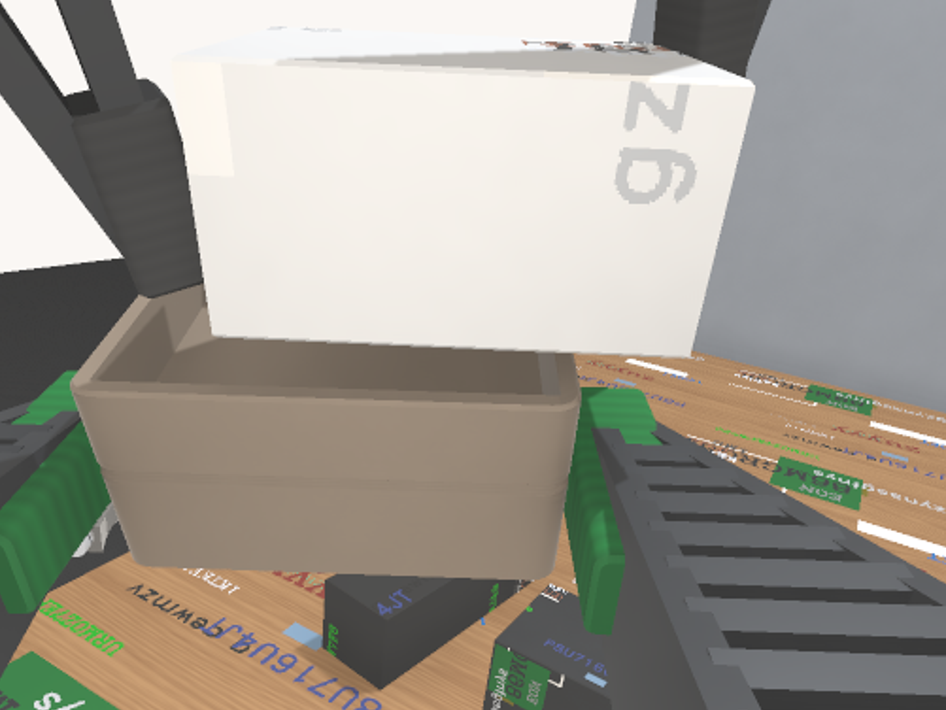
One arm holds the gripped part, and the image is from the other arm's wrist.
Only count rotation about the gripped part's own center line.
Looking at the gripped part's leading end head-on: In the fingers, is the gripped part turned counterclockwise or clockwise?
counterclockwise
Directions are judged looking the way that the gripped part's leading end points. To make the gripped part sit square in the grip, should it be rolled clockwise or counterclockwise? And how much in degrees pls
counterclockwise, 28°
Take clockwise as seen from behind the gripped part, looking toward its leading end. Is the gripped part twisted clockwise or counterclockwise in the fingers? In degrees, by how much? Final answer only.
clockwise, 28°
